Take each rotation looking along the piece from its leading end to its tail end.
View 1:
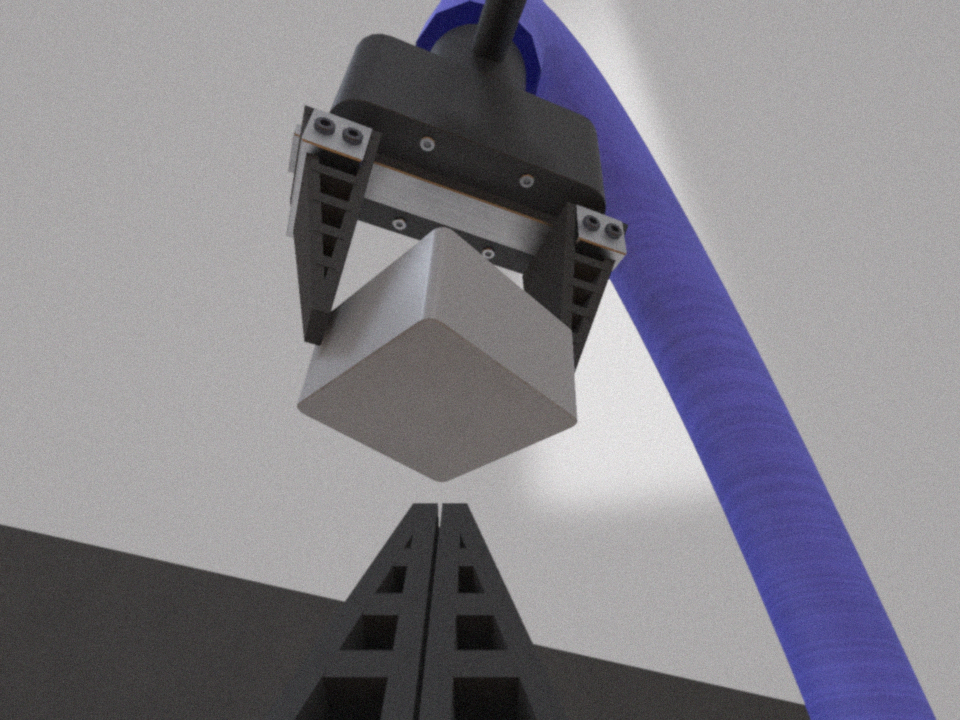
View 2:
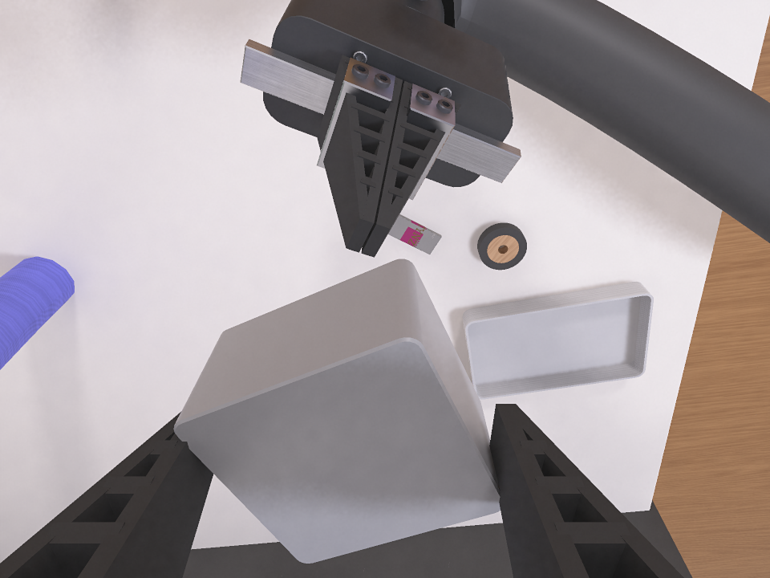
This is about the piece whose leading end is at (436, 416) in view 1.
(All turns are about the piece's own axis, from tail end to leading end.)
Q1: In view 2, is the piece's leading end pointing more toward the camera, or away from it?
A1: away
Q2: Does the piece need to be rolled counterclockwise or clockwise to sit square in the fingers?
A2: counterclockwise
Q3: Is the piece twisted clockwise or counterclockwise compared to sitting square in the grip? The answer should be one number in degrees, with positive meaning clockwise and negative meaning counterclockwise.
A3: +25
